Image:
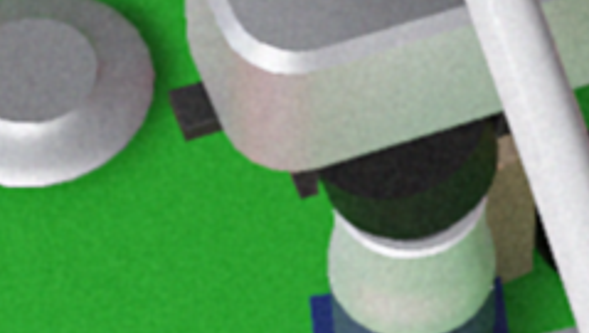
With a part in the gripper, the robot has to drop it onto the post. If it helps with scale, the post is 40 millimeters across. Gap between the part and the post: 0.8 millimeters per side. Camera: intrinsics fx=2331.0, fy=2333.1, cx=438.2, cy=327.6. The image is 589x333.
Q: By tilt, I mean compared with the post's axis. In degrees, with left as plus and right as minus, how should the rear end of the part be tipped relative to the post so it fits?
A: -10°
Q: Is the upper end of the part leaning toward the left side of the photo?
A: Yes
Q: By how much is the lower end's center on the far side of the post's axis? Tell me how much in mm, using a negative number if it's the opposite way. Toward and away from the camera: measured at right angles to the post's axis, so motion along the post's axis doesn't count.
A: 0.5
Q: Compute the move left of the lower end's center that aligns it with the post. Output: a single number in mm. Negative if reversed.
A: 0.4
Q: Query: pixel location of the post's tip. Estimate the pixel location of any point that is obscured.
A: (409,188)
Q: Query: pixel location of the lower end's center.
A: (410,162)
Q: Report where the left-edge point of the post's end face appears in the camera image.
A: (336,190)
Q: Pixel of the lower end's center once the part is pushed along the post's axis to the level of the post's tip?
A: (411,186)
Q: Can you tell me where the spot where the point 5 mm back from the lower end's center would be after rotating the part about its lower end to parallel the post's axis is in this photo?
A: (410,151)
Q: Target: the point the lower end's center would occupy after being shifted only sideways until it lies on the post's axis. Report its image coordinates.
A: (408,163)
